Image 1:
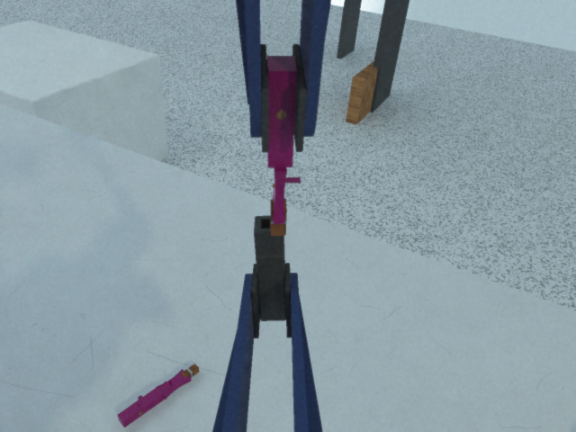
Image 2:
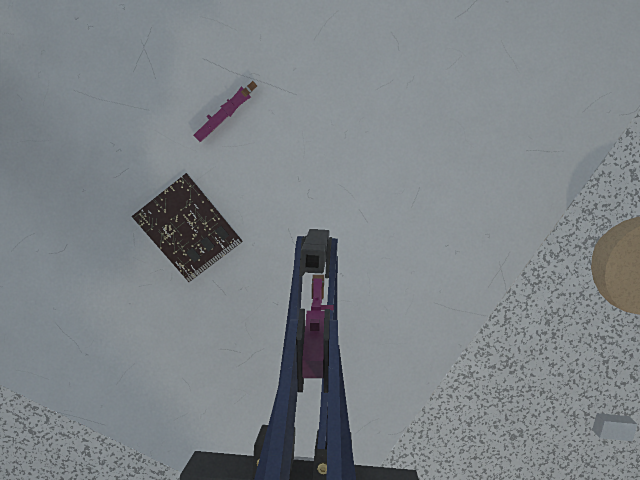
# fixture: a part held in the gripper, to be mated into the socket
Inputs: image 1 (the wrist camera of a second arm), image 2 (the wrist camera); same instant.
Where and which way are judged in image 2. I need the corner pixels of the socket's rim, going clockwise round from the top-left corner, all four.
[306, 255], [318, 256], [318, 268], [305, 267]

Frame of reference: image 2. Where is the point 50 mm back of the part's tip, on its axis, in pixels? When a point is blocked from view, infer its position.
[313, 355]

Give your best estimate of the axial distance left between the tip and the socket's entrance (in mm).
2.1 mm

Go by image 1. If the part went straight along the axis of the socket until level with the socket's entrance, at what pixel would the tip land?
[278, 235]

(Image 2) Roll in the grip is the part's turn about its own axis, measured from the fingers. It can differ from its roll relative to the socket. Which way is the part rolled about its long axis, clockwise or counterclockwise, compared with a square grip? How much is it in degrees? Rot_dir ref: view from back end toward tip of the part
0 degrees

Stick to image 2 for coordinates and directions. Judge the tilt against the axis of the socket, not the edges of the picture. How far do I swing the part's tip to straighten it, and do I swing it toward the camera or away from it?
11°, away from the camera

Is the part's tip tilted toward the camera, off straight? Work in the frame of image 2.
Yes.

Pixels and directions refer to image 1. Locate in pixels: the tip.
[278, 230]

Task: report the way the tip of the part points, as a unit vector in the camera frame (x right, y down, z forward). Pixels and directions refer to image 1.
[-0.03, 0.68, 0.73]

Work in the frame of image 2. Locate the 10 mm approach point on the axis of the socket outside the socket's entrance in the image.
[310, 268]

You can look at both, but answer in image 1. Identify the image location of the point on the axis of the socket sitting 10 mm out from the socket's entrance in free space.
[267, 198]

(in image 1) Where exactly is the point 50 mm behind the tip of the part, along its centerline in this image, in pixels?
[281, 91]

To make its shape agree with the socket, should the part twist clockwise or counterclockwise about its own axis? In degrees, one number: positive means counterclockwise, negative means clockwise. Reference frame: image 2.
-3

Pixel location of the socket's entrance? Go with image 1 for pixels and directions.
[269, 223]

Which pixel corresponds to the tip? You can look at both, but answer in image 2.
[318, 279]

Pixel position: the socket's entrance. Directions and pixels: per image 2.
[312, 261]

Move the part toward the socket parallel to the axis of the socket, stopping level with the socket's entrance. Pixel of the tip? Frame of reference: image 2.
[318, 278]

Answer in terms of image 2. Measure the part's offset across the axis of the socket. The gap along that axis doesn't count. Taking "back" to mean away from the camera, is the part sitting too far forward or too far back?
too far back

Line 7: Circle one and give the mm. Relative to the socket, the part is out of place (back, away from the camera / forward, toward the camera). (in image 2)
Back, away from the camera, 6.0 mm

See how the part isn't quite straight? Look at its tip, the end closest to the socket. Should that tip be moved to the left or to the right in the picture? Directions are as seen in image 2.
Right

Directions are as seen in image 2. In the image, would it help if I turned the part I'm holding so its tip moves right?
Yes
